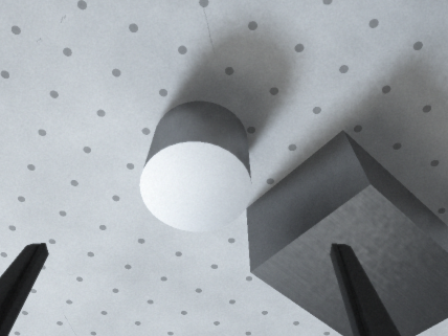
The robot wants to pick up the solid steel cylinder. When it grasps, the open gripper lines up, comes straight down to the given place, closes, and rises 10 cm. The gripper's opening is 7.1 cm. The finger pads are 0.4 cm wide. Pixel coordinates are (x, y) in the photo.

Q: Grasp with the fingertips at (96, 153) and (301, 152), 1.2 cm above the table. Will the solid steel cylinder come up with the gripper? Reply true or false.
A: true
